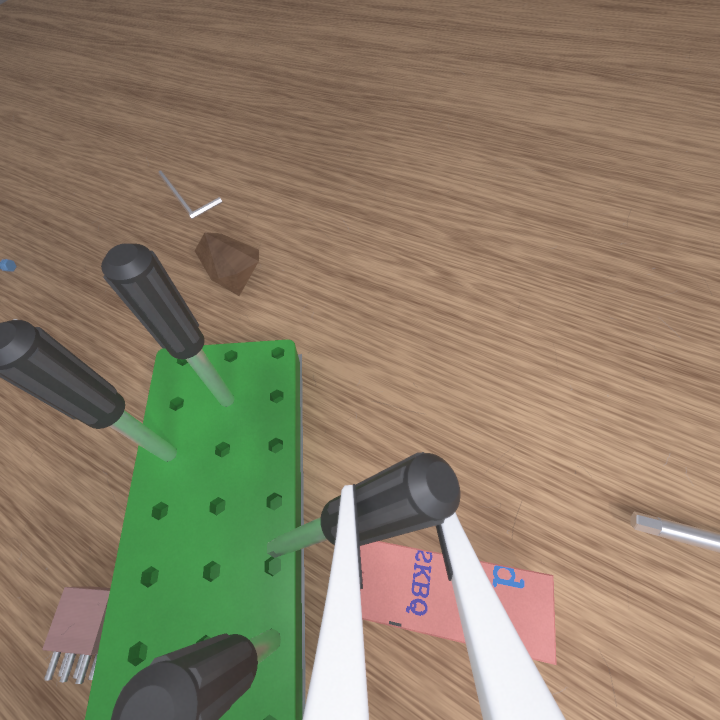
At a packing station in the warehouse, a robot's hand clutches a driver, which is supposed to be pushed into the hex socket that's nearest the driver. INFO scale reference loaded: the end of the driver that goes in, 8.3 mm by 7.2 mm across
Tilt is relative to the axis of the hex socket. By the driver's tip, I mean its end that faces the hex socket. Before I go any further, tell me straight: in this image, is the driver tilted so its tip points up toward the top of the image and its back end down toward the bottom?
No
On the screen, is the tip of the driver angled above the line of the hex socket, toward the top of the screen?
No
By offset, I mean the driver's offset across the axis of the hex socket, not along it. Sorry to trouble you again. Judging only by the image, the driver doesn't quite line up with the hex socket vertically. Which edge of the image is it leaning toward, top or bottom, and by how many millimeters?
Top, 7.1 mm
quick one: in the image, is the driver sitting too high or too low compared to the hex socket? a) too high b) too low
a
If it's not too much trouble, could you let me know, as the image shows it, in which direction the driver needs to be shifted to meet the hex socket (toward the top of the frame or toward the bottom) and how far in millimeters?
Toward the bottom of the frame, 7.1 mm
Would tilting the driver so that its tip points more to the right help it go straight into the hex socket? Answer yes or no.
yes
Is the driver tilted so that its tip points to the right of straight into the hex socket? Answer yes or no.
no
